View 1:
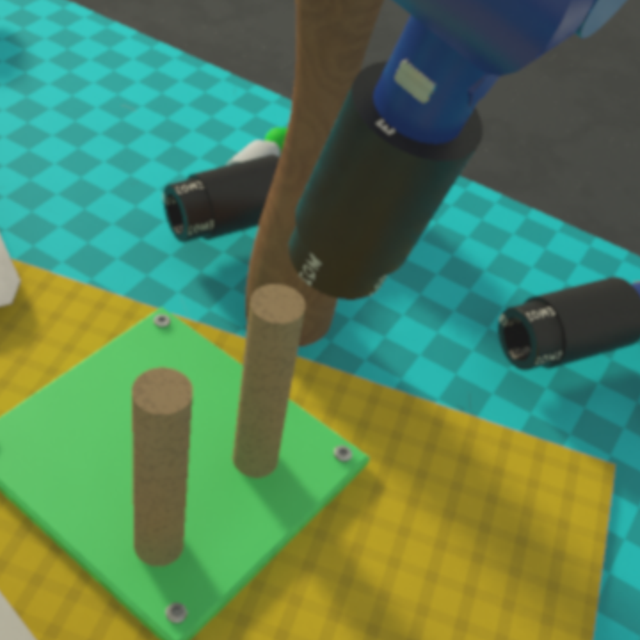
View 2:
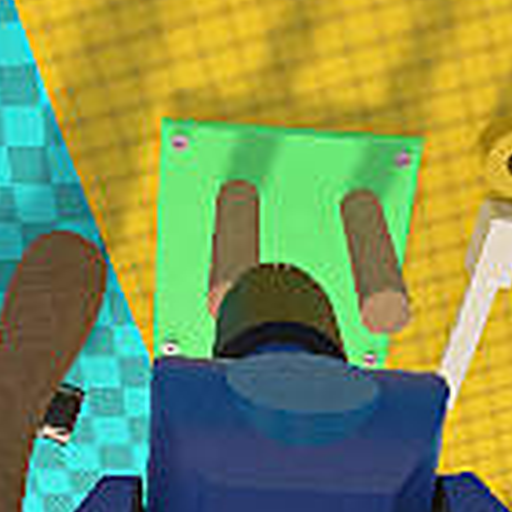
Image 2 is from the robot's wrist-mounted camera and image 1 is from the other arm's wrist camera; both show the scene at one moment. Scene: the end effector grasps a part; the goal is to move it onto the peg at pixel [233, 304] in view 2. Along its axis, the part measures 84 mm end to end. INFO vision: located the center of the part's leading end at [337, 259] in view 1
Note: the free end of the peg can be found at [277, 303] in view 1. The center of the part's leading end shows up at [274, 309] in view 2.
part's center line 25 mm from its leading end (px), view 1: [387, 166]
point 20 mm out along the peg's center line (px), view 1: [287, 234]
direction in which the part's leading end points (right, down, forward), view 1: [-0.28, 0.57, 0.78]
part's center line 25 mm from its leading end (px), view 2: [278, 357]
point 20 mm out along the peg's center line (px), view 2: [230, 353]
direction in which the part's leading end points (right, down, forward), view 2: [0.00, -0.14, 0.99]
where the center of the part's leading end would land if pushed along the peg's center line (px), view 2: [272, 240]
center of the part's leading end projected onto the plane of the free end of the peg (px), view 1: [316, 362]

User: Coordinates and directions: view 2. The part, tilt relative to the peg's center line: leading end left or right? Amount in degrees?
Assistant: 0.1 degrees left

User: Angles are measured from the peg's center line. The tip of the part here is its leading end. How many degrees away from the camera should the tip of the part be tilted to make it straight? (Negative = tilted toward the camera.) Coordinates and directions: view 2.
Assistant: -13.3°

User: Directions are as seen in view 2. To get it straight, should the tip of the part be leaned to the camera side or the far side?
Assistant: Lean it 13.3° to the camera side.

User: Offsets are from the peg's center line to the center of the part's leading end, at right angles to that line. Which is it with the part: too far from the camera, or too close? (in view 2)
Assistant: Too close to the camera, 16 mm.

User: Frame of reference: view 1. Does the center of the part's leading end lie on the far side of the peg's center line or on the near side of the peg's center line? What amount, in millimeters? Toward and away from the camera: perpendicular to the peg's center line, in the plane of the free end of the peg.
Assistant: 16 mm to the near side
